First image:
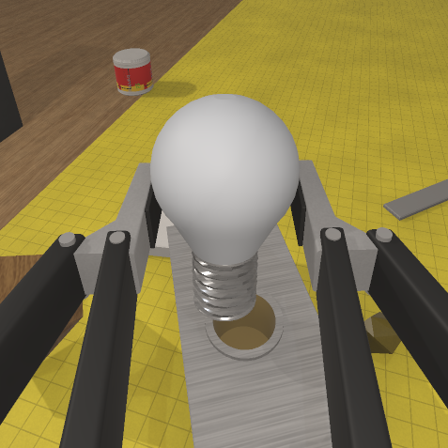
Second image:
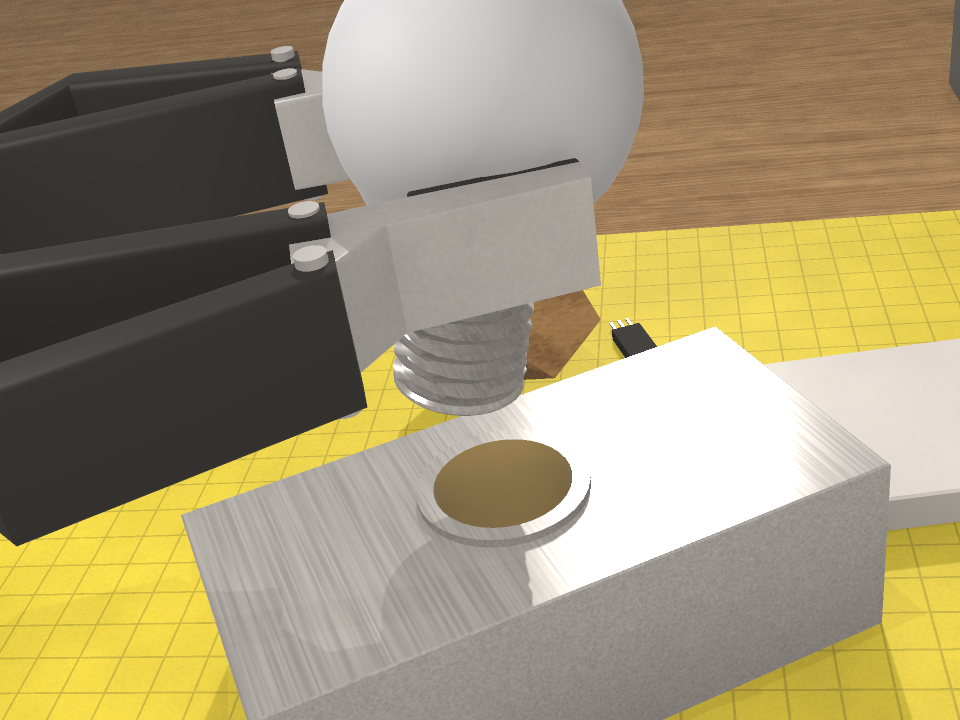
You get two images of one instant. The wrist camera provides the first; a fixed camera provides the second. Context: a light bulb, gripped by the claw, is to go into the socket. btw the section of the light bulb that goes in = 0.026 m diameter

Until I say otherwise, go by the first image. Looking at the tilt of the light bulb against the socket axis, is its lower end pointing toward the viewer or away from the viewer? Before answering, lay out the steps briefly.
If it were straight, the light bulb would be seen about 37° from end-on
It's seen about 49° from end-on
Its rear end leans 49 - 37 = 12° away from the viewer, so its lower end points toward the viewer
=> toward
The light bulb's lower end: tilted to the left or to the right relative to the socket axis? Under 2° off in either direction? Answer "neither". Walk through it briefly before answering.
Lower end at x=224, y=298
50 mm back along its center line: x=225, y=187
If it were straight, that would be at x=221, y=204
The difference has a component of 2.9 px to the right
At about 2.81 px/mm, that's 2.9 / 2.81 = 1.0 mm
Its rear end leans asin(1.0 / 50) = 1° that way, so its lower end points to the left
=> neither
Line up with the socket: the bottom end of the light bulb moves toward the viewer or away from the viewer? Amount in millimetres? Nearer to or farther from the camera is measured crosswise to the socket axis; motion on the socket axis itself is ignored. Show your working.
The first image: lower end at x=224, y=298, socket at x=244, y=318
The second image: lower end at x=458, y=381, socket at x=502, y=481
Let g be the gap along the axis, d the offset away from the first image's camera, and s the offset to the right in the first image
s ≈ -7.9 mm
In the first image it looks 7.1 mm out along the axis: 0.56 g + 0.83 d + 0.03 s = 7.1
In the second image it looks 20.2 mm out along the axis: 0.79 g + 0.06 d - 0.61 s = 20.2
Solving: g = 19.8 mm, d = -4.5 mm
=> away, 4.5 mm
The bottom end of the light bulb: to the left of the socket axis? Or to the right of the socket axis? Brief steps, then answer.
Lower end at x=224, y=298, socket at x=244, y=318
Gap along the axis ≈ 19.8 mm
Pushed straight in, it lands at x=225, y=329
Its miss has a component of 18.3 px to the left
Scale that way ≈ 2.32 px/mm
Offset = 18.3 / 2.32 = 7.9 mm
=> left
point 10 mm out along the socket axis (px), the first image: x=244, y=304
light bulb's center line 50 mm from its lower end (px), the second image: x=478, y=134
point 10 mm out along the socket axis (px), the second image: x=496, y=440
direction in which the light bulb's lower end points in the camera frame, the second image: [-0.08, 0.85, 0.52]
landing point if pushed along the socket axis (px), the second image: x=472, y=463
